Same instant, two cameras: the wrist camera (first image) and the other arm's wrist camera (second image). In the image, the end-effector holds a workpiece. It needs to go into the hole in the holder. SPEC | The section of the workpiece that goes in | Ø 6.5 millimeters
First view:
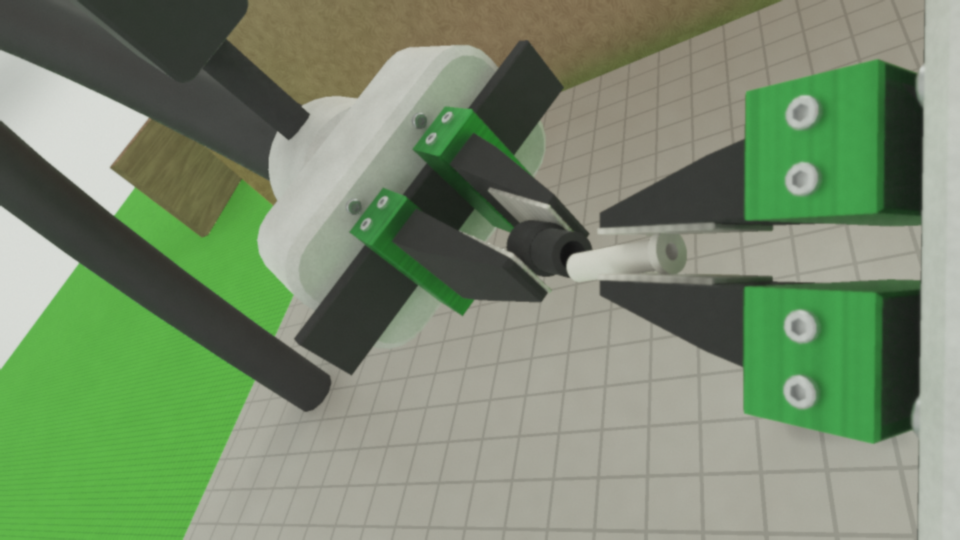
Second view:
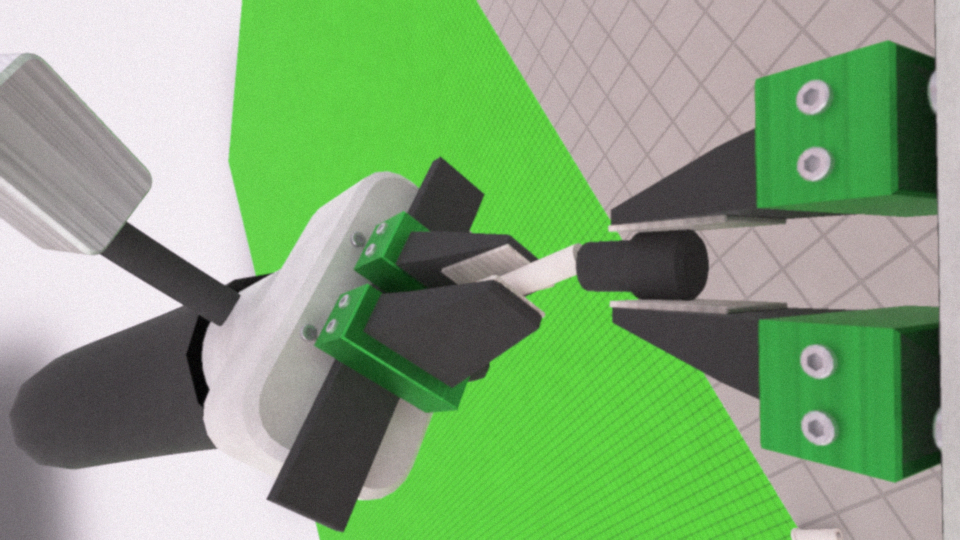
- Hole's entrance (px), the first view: (572, 255)
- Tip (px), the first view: (578, 267)
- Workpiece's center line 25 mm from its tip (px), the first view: (663, 253)
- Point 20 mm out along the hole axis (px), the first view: (622, 265)
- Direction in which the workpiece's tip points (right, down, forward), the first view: [-0.53, 0.11, 0.84]
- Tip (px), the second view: (581, 257)
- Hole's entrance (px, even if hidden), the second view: (589, 266)
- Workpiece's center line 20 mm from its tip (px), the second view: (517, 283)
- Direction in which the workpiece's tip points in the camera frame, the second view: [0.68, -0.31, -0.66]
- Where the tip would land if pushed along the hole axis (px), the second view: (593, 256)
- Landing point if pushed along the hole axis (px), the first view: (571, 266)
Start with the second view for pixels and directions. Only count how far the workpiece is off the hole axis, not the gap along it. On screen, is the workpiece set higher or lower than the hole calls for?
higher
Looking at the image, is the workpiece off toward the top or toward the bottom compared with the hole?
It's off toward the top of the image.
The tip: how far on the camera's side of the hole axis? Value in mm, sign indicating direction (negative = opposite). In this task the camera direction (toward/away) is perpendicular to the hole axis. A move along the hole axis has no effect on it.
-1
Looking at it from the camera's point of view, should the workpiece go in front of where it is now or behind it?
front
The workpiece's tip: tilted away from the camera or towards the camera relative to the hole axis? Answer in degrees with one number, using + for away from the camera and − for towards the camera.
-1
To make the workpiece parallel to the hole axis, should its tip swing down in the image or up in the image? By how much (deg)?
Down, 17 degrees
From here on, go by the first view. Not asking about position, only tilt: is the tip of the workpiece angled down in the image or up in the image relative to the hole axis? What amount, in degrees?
Down, 15 degrees
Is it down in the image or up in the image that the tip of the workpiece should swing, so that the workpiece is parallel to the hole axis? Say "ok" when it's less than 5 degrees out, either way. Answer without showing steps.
Up
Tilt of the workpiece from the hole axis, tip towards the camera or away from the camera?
Towards
